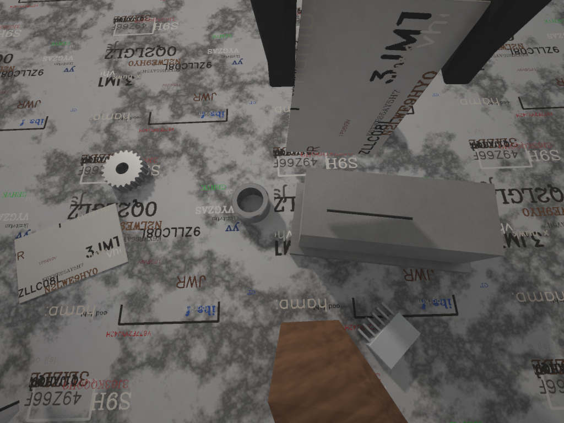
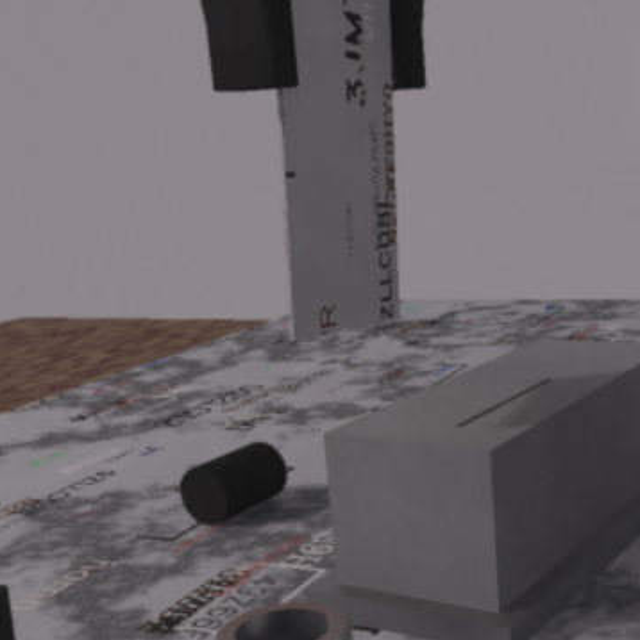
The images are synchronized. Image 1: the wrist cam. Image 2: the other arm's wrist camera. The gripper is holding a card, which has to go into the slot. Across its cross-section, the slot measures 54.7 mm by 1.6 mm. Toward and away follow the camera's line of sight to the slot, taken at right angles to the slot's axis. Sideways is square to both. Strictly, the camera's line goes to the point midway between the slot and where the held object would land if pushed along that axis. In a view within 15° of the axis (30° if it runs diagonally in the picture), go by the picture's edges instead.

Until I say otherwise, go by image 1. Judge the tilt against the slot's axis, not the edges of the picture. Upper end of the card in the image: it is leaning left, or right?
right
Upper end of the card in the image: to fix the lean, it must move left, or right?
left
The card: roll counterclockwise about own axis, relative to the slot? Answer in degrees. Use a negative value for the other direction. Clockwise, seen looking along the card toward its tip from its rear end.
6
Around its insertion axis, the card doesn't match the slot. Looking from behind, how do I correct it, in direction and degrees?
Clockwise by 6°
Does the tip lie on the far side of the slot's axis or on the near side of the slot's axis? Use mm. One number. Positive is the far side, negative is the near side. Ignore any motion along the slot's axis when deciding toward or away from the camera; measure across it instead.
13
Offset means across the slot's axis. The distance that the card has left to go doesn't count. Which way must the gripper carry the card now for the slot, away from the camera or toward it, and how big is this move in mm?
Toward the camera, 13 mm.
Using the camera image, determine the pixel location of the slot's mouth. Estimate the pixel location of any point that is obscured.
[369, 214]
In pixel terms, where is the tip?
[330, 152]
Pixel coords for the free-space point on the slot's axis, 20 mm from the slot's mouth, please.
[379, 204]
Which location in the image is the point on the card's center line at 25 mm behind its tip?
[341, 127]
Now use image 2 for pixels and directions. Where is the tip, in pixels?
[349, 328]
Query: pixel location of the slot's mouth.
[507, 400]
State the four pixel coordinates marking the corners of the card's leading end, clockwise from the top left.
[293, 340], [394, 317], [397, 317], [297, 340]
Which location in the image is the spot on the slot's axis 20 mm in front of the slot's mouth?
[504, 327]
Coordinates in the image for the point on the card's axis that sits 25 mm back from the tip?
[345, 228]
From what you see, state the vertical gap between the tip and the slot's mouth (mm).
24
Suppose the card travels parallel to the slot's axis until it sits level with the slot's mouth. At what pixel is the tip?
[357, 420]
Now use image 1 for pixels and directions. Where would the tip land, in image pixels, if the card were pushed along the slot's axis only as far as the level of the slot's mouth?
[325, 171]
